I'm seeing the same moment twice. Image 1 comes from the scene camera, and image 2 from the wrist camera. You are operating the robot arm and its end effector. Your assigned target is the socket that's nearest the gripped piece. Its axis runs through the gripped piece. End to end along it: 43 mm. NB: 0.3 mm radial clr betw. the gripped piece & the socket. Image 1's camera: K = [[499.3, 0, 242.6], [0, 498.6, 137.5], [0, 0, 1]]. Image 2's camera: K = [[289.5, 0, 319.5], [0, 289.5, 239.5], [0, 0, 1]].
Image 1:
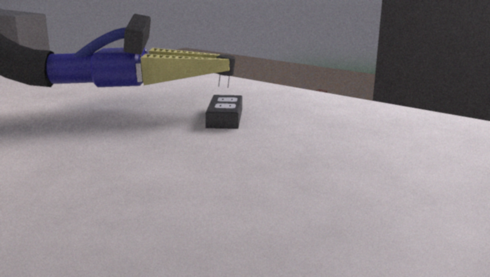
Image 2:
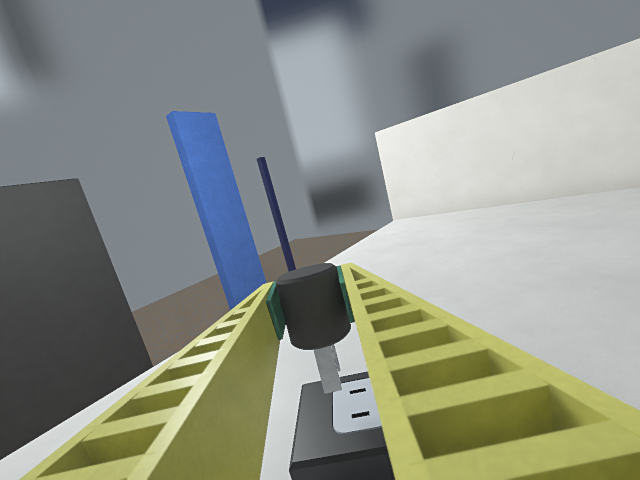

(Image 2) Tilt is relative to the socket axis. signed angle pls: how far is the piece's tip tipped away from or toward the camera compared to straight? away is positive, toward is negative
-6.7°
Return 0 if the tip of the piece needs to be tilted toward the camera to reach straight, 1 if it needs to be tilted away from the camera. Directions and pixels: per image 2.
1
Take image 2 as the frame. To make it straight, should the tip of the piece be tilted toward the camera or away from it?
The tip should be tilted 6.7° away from the camera.
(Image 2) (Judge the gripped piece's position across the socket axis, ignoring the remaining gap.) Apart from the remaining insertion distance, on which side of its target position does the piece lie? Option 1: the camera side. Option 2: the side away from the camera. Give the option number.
1
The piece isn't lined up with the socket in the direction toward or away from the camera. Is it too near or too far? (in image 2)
Too near
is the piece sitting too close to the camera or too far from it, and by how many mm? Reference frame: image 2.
too close to the camera, 5 mm
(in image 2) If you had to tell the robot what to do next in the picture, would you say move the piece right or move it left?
I'd say move it right.
